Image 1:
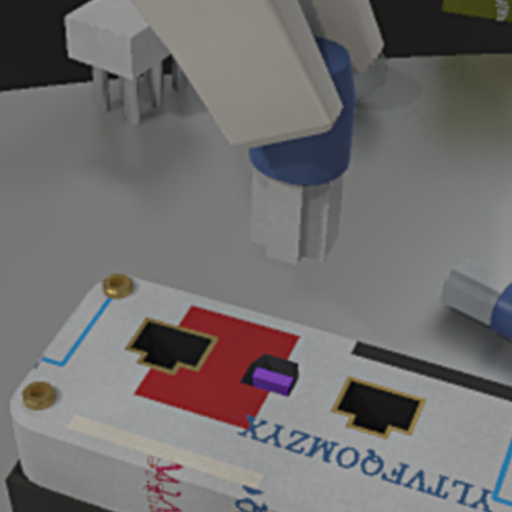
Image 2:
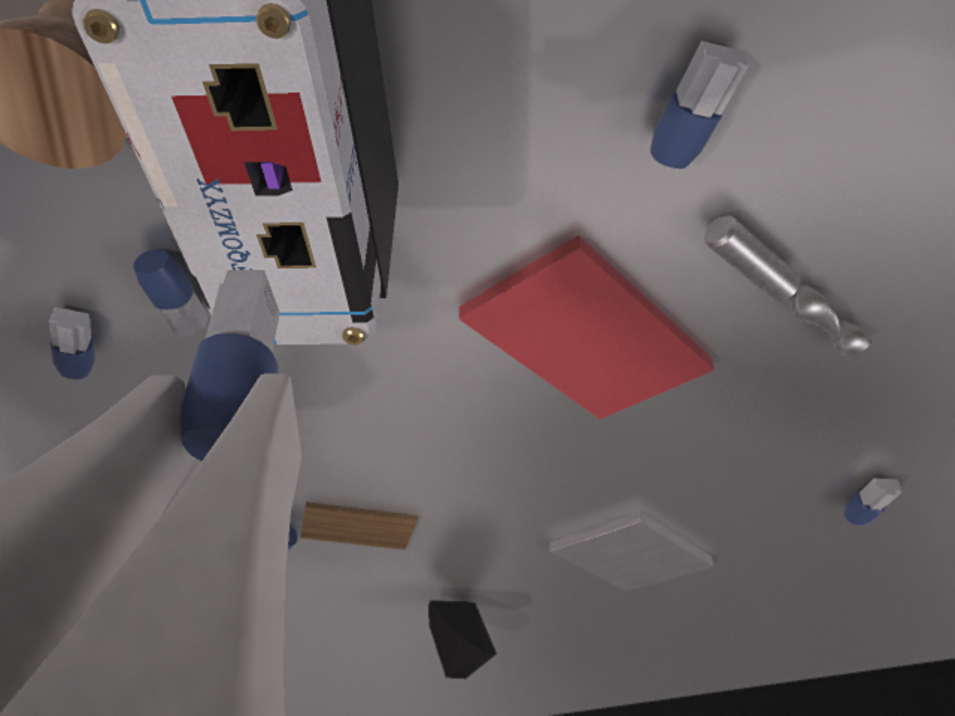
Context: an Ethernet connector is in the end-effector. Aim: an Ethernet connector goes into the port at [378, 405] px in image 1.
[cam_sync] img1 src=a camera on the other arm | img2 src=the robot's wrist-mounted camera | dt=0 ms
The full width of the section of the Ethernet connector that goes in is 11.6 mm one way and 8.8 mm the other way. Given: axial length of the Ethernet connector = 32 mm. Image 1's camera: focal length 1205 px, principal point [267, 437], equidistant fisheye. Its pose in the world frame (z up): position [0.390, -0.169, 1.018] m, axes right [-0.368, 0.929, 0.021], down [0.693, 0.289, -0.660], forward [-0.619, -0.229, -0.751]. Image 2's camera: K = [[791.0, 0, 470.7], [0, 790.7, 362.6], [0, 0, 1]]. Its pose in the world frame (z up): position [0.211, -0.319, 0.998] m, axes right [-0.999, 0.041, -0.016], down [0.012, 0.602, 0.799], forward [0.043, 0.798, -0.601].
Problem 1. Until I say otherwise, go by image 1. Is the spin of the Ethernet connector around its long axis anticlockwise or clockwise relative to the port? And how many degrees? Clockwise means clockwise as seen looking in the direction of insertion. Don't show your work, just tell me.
0.0°
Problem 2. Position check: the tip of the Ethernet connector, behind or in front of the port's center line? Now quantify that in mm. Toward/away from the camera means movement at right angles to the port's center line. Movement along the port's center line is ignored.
6.0 mm behind
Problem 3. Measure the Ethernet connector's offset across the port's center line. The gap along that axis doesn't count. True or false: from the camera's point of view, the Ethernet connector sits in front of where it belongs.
False
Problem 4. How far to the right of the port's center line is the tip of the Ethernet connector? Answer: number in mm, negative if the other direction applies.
-15.4
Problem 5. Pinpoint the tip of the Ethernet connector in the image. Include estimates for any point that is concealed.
[294, 240]
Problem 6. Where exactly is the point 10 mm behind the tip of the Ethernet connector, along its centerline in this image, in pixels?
[297, 187]
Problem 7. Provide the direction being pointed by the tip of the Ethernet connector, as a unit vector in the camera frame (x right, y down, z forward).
[-0.03, 0.66, 0.75]
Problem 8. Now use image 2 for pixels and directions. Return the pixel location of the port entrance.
[290, 246]
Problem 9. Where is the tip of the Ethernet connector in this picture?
[254, 291]
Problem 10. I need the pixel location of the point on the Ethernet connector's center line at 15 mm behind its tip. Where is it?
[238, 357]
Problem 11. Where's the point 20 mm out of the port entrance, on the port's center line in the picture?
[275, 315]
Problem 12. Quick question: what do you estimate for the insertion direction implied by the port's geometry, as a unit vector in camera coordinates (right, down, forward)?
[0.02, -0.80, 0.60]
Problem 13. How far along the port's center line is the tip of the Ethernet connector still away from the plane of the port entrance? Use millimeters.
28.1 mm
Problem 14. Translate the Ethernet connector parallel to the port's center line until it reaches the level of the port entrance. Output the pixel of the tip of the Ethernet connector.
[279, 187]
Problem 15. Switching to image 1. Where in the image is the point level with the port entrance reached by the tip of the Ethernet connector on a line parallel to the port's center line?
[288, 371]
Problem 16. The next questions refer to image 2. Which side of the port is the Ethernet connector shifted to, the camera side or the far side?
The camera side, 15.8 mm.
